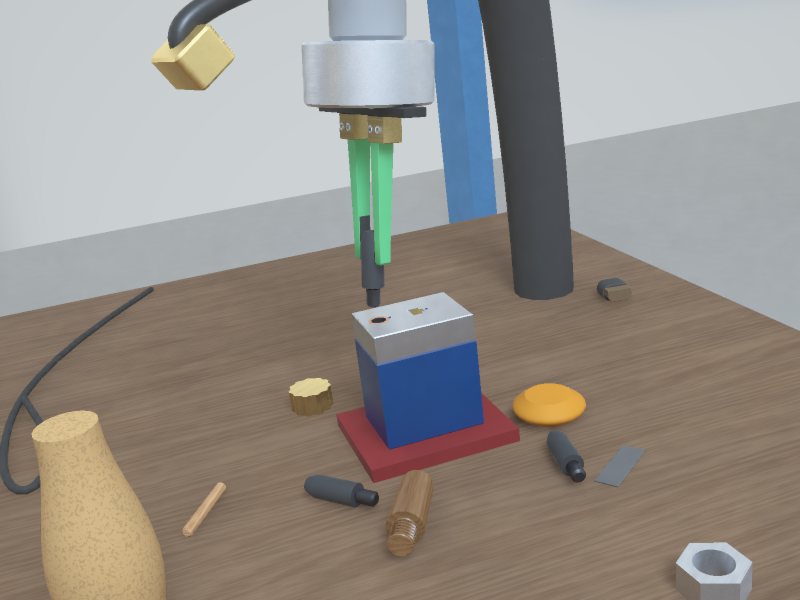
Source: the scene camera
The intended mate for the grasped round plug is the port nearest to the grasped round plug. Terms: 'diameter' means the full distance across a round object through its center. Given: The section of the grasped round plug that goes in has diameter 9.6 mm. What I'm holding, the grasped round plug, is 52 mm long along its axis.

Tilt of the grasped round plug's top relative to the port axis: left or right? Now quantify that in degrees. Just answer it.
Right, 6 degrees
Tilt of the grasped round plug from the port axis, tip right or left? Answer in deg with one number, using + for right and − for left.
-6
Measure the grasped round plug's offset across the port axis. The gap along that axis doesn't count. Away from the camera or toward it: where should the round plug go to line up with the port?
Toward it
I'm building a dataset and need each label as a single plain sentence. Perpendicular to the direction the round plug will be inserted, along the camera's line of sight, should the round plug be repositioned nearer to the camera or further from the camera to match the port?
It should be repositioned nearer to the camera.
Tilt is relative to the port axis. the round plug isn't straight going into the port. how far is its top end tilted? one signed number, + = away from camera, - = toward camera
+4°
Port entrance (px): [378, 320]
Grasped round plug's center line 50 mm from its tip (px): [372, 234]
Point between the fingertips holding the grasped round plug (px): [372, 261]
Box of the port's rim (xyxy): [371, 317, 386, 323]
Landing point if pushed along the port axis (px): [375, 316]
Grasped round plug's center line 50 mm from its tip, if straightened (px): [364, 236]
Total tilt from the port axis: 8 degrees
